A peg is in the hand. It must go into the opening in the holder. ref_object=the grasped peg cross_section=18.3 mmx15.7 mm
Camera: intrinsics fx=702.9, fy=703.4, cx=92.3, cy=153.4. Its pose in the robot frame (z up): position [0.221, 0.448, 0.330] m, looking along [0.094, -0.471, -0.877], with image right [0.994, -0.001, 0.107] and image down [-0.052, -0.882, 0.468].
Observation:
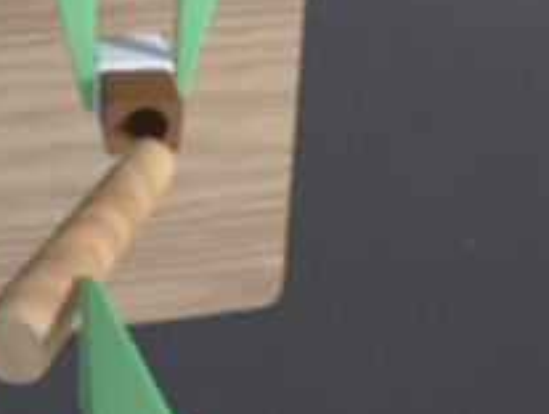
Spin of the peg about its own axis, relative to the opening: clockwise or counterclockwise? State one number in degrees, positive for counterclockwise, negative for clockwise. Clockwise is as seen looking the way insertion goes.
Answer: 20
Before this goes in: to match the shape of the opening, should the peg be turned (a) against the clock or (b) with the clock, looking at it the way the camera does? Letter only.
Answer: b
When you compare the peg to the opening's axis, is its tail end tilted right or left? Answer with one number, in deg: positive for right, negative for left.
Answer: -21
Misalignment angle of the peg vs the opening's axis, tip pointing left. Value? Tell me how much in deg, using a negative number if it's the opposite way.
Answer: -21
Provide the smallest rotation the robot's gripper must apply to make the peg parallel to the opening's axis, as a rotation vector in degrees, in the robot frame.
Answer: [13, 26, 3]
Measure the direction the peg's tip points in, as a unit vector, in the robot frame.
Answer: [0.44, -0.12, -0.89]
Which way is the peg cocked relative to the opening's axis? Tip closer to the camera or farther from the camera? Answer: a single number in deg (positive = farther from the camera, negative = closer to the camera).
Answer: 21
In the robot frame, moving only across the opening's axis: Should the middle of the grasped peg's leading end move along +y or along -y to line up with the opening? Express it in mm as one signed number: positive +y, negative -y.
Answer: 0.7
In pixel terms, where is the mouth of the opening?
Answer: (144, 129)
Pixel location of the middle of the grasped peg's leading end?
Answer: (149, 163)
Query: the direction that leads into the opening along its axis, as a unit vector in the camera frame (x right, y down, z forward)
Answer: [-0.11, -0.56, 0.82]
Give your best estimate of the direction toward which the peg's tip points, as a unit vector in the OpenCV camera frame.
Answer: [0.34, -0.34, 0.88]
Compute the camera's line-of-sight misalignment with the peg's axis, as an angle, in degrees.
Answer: 26
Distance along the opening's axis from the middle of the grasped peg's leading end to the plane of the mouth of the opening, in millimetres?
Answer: 18.4 mm
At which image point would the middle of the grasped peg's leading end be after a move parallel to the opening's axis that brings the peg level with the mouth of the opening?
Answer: (139, 131)
